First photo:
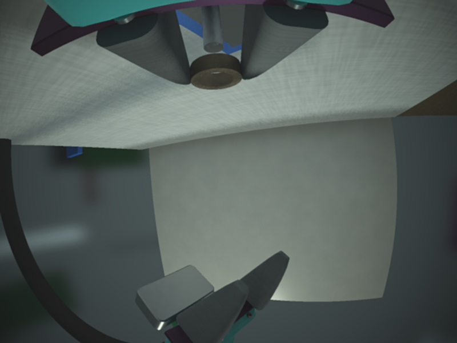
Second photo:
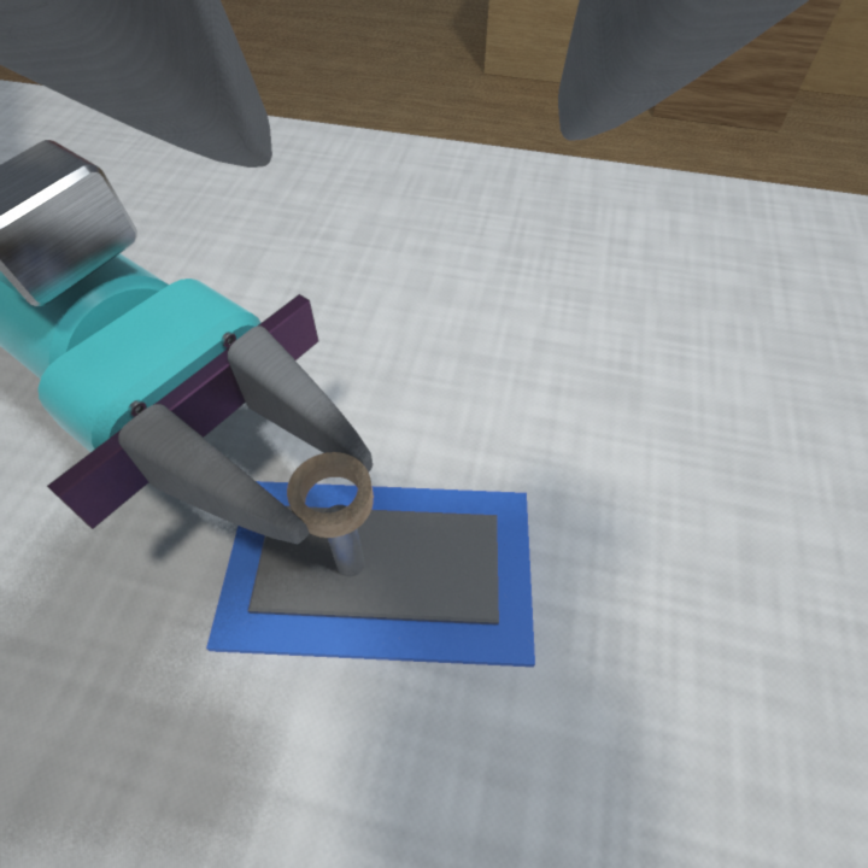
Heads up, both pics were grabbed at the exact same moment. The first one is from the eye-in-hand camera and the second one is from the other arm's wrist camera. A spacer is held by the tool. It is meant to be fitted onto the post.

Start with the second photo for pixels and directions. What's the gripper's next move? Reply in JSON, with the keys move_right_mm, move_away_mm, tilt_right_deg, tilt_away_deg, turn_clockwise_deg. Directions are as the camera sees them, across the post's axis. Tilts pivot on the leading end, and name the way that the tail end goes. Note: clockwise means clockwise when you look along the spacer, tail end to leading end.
{"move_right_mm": 0.1, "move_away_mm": -0.3, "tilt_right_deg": 0, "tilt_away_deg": 0, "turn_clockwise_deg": 0}
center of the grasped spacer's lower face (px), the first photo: (215, 65)
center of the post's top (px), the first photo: (213, 47)
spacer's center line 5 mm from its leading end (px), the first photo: (216, 75)
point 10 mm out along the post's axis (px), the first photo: (215, 64)
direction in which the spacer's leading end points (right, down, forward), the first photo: [-0.08, -1.00, -0.01]
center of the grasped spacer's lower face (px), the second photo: (333, 500)
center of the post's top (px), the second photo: (338, 518)
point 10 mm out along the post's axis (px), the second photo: (334, 502)
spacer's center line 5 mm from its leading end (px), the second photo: (330, 492)
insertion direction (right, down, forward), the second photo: [-0.01, 0.57, 0.82]
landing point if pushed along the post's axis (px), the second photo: (337, 518)
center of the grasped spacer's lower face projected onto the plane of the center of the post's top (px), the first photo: (213, 47)
